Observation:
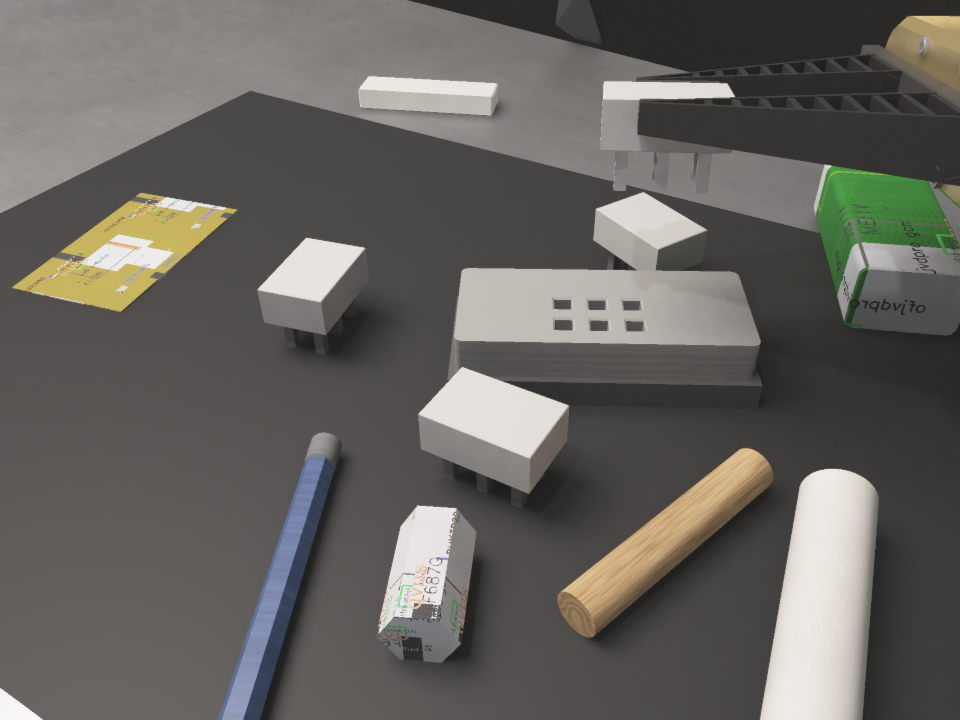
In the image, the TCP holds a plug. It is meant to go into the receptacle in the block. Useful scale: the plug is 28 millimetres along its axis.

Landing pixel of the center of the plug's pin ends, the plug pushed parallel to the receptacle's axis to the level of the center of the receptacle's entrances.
[642, 312]
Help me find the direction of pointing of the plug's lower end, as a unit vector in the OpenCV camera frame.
[0.01, 0.88, 0.48]
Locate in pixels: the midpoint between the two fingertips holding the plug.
[637, 104]
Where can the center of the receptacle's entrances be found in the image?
[598, 313]
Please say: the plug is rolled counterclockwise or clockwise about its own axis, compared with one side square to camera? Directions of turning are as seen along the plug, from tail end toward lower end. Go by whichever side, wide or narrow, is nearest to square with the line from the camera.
Counterclockwise
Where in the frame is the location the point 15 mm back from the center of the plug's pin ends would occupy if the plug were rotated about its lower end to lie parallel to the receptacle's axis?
[664, 138]
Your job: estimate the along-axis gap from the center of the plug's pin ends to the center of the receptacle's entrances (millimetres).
48.4
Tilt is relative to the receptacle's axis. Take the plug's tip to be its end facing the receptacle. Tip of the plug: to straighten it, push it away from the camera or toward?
Away
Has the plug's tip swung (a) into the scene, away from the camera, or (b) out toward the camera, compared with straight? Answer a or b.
b
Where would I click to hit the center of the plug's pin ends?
[658, 184]
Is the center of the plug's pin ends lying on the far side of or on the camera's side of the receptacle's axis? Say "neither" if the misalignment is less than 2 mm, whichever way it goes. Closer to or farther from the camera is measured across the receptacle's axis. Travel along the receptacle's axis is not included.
Far side
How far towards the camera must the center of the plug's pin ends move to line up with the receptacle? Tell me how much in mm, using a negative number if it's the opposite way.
3.1
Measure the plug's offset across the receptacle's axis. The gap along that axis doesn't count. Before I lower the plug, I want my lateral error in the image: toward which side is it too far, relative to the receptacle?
The right.
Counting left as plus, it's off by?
-14.7 mm
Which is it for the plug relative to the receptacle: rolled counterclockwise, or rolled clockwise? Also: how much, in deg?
5° clockwise
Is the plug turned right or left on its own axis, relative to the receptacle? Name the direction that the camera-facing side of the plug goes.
Left
